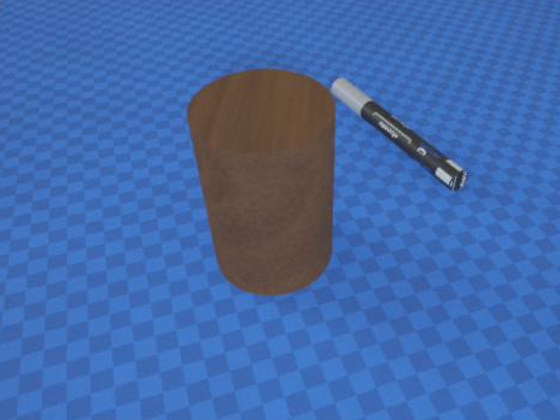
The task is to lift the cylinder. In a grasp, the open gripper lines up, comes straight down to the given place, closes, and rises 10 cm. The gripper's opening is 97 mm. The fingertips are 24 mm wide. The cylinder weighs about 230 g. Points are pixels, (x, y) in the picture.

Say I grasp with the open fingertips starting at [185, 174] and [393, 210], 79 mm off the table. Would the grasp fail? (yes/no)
yes
